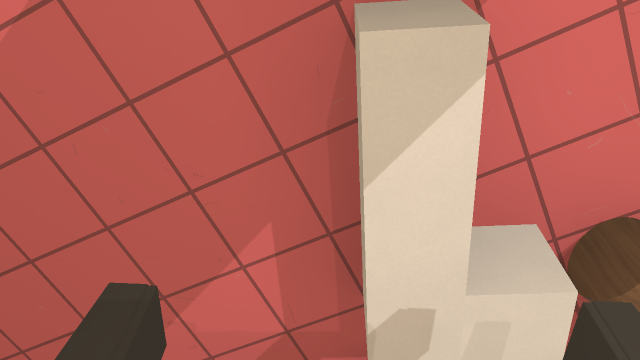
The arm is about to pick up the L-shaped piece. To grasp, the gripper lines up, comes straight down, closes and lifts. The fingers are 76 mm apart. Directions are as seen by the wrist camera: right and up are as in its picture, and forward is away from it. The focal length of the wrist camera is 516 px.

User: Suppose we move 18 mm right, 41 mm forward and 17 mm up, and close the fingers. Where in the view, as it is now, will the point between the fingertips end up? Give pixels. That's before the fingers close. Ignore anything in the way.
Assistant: (421, 217)

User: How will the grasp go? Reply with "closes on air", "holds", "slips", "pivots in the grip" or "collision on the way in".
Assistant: holds
